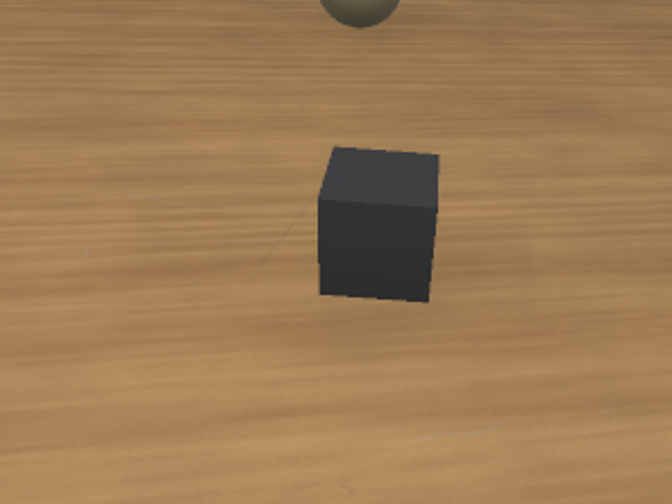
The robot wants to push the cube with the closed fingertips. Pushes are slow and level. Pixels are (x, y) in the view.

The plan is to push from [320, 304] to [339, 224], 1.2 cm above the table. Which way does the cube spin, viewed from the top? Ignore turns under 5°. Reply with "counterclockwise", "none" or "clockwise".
clockwise
